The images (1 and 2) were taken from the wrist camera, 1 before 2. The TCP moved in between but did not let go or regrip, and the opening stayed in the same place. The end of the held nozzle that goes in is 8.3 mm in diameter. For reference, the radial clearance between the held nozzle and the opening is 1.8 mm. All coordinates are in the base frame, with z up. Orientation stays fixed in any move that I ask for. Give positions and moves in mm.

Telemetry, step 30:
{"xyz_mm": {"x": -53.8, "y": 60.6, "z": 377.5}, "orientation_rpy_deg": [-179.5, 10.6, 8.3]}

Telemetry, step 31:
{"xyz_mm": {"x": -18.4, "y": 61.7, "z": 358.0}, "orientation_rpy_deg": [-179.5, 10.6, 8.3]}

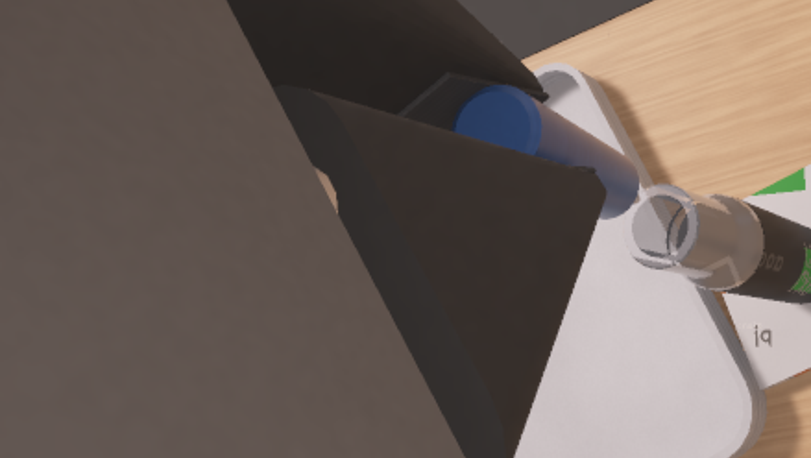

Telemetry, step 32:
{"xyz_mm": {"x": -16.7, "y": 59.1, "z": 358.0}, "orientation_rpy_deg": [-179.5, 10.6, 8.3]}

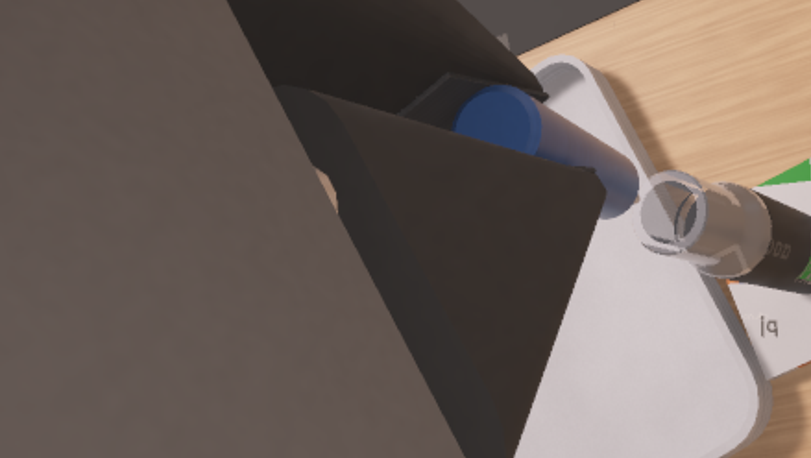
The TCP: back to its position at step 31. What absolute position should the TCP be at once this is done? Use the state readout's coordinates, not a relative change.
{"x": -18.4, "y": 61.7, "z": 358.0}
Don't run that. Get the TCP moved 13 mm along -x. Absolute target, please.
{"x": -29.7, "y": 59.1, "z": 358.0}
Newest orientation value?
[-179.5, 10.6, 8.3]
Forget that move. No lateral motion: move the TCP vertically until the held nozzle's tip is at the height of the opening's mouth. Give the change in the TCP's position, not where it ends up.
{"x": 0.0, "y": 0.0, "z": -11.0}
